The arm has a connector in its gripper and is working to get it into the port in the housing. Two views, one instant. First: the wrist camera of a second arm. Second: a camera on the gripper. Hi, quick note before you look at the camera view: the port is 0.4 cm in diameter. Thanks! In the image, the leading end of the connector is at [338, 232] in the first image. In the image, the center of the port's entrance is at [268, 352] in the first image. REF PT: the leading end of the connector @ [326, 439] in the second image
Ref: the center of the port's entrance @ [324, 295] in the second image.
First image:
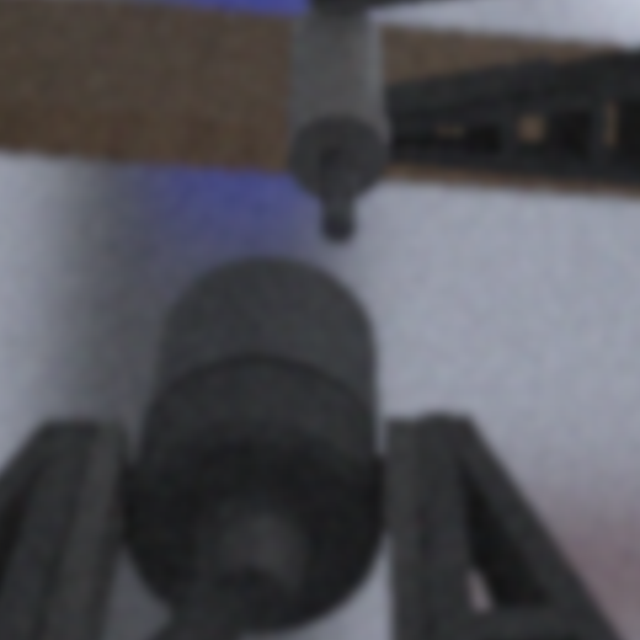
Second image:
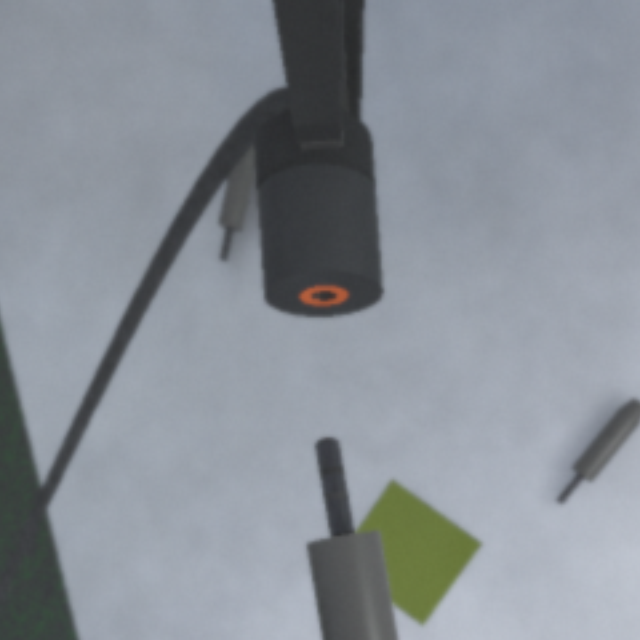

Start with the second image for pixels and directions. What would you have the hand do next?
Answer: Swing the connector's rear end 6° to the left, pivoting on its leading end. Shift the connector 1 mm to the right and 6 mm further from the camera. Then guide it straight in.

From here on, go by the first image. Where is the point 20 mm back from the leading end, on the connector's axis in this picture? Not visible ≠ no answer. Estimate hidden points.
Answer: [337, 131]

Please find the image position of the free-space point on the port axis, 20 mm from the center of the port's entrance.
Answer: [277, 240]

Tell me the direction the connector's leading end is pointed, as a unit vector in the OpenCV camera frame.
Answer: [0.02, 0.48, -0.88]

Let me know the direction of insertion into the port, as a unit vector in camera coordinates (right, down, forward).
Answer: [0.02, 0.39, -0.92]

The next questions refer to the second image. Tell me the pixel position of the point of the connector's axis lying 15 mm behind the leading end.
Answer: [344, 544]

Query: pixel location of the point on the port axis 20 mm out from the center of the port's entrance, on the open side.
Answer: [333, 429]

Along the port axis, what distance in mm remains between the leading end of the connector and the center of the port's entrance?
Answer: 23 mm

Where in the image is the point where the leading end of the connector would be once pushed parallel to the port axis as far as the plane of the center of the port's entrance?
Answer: [315, 281]

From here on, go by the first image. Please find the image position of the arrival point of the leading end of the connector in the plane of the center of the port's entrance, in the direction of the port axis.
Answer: [338, 357]
